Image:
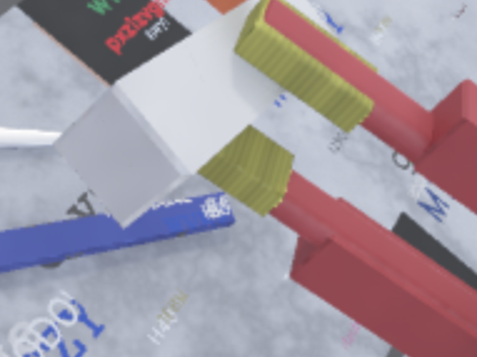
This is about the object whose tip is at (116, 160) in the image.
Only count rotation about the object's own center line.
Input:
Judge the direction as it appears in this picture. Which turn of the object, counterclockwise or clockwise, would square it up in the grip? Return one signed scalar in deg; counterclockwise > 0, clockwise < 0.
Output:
8.0

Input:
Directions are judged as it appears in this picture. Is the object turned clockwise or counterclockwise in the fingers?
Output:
Clockwise

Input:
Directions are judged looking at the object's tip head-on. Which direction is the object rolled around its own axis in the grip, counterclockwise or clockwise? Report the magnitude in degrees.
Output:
8.0 degrees clockwise
